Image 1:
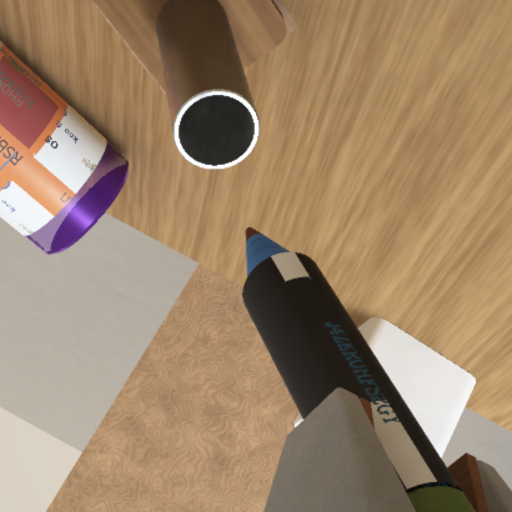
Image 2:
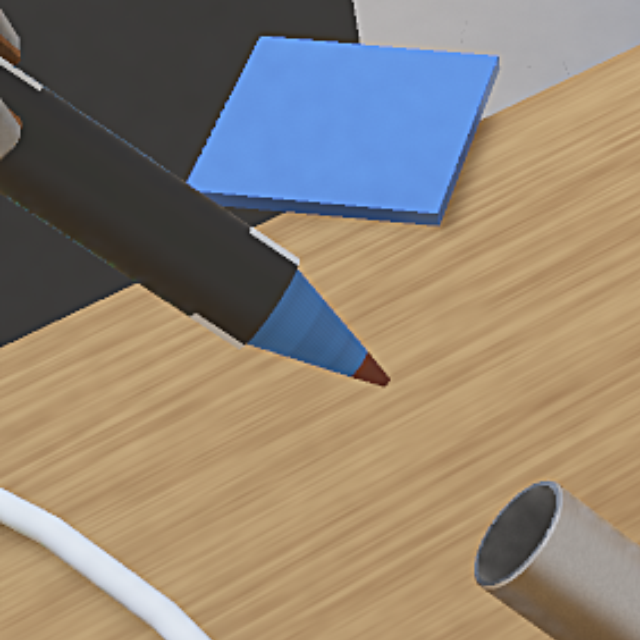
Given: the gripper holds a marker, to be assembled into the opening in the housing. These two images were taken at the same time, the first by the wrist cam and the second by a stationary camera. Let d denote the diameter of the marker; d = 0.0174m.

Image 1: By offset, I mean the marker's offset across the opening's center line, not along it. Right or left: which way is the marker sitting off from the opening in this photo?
right

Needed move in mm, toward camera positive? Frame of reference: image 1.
9 mm

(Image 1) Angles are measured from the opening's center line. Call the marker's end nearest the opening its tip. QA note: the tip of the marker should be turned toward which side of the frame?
Right

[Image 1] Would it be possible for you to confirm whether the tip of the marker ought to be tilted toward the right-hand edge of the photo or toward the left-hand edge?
It ought to be tilted toward the right-hand edge.

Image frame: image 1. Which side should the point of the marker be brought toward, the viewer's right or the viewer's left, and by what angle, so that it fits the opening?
The viewer's right, 9.5°
